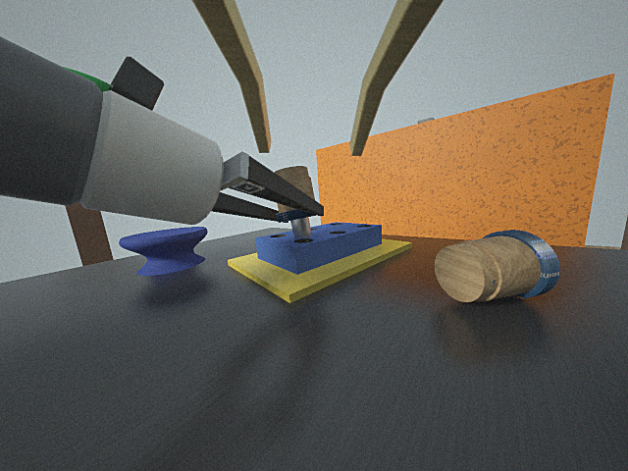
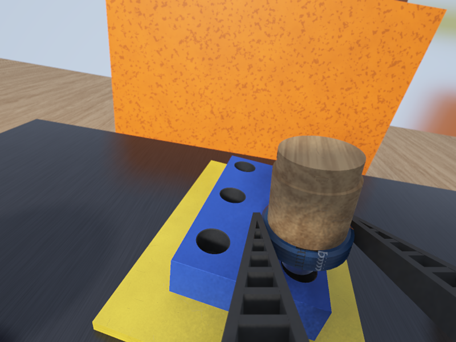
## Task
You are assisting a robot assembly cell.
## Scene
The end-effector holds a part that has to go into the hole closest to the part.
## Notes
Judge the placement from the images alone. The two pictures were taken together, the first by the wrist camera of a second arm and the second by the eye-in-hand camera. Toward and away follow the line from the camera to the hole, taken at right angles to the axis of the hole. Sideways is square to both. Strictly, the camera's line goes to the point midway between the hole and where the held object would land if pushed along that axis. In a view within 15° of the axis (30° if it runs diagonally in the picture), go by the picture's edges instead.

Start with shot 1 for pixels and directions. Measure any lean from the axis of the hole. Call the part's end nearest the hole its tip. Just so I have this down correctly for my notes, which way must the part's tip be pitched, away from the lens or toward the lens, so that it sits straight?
Away

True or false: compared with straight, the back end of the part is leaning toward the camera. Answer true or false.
false

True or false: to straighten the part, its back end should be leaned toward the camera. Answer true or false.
true

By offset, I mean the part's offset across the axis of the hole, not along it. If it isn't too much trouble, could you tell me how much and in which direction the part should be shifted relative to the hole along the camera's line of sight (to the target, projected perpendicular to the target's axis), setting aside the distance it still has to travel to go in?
2 mm toward the camera

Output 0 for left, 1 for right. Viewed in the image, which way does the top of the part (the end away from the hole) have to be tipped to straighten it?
1

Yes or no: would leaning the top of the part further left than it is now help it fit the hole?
no
